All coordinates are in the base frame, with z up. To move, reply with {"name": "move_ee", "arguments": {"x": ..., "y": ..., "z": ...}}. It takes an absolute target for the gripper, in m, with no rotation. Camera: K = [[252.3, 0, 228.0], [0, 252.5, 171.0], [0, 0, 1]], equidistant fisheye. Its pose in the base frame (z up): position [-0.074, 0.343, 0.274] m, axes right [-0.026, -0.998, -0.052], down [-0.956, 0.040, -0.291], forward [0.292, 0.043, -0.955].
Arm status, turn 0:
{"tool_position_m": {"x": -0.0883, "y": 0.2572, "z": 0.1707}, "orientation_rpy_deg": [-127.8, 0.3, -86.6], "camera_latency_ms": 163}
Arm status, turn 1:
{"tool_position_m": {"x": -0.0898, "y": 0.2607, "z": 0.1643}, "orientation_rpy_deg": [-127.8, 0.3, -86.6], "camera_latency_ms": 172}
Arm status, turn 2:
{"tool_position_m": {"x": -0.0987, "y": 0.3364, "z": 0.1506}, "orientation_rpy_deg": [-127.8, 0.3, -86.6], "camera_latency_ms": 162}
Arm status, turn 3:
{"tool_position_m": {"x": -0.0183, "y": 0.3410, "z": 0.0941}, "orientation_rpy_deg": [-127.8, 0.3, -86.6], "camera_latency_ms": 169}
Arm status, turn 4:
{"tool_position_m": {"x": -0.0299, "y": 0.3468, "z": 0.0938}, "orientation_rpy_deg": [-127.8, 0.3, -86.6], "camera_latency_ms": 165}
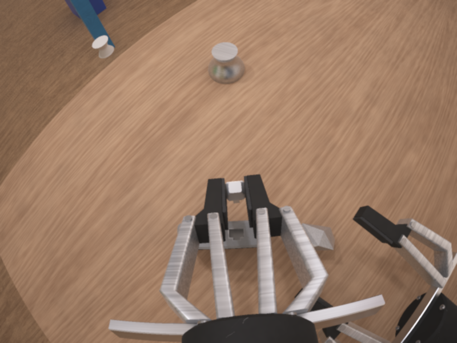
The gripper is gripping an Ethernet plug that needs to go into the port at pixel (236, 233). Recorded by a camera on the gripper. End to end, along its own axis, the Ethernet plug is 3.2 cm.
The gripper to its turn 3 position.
{"name": "move_ee", "arguments": {"x": -0.0183, "y": 0.3410, "z": 0.0941}}

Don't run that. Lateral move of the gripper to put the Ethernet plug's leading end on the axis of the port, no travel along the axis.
{"name": "move_ee", "arguments": {"x": -0.0591, "y": 0.3477, "z": 0.0938}}

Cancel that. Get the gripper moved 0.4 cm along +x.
{"name": "move_ee", "arguments": {"x": -0.0259, "y": 0.3468, "z": 0.0938}}
